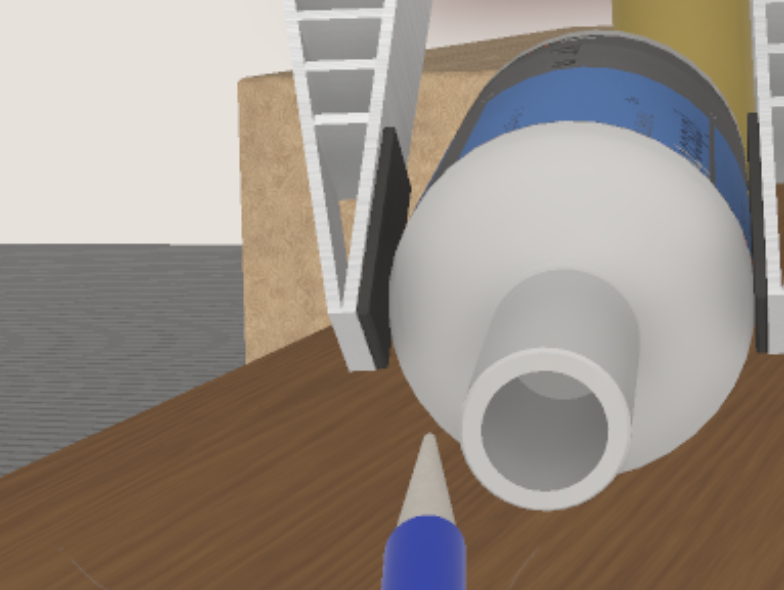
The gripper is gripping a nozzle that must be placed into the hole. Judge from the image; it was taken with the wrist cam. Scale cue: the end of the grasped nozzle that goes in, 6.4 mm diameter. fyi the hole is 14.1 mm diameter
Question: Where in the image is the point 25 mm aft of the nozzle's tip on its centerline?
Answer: [424, 559]
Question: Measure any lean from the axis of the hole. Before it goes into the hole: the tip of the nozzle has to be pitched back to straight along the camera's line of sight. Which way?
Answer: Toward the lens
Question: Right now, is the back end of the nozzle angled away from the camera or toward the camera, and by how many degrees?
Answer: Toward the camera, 3 degrees
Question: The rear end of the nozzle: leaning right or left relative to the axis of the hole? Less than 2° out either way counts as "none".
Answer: Right
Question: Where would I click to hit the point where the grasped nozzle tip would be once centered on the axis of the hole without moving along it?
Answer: [542, 441]
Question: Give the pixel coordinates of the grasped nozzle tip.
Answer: [429, 438]
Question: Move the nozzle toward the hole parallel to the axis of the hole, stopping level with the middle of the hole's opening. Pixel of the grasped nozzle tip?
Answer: [433, 428]
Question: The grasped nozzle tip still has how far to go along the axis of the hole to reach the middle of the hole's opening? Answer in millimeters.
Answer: 2.4 mm
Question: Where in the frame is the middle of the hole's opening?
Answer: [544, 431]
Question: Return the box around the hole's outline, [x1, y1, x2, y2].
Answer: [481, 371, 608, 491]
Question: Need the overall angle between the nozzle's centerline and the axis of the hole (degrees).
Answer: 9°
